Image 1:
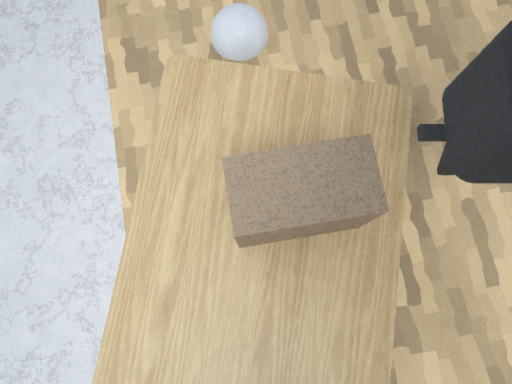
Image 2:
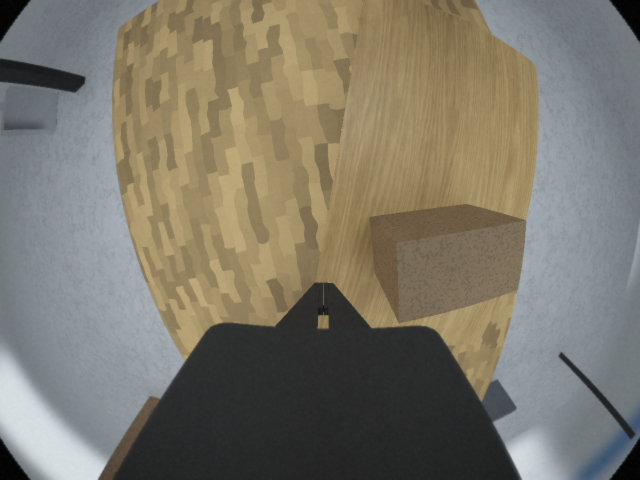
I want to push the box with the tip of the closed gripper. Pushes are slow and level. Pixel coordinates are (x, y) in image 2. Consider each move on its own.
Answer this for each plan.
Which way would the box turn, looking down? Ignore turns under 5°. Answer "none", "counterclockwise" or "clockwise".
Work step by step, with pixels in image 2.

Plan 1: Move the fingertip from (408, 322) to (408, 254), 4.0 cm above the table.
Center of mass: (443, 251)
Looking along the push, its line passes 3.1 cm left of the center of mass.
Pushing on the left turns it clockwise.
Answer: clockwise

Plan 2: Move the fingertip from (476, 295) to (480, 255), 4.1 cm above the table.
Center of mass: (443, 251)
Looking along the push, its line passes 4.5 cm right of the center of mass.
Pushing on the right turns it counterclockwise.
Answer: counterclockwise

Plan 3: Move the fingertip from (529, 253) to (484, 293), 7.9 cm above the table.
Center of mass: (443, 251)
Looking along the push, its line passes 3.7 cm left of the center of mass.
Pushing on the left turns it clockwise.
Answer: clockwise

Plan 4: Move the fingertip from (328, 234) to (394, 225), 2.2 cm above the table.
Center of mass: (443, 251)
Looking along the push, its line passes 2.3 cm left of the center of mass.
Pushing on the left turns it clockwise.
Answer: clockwise
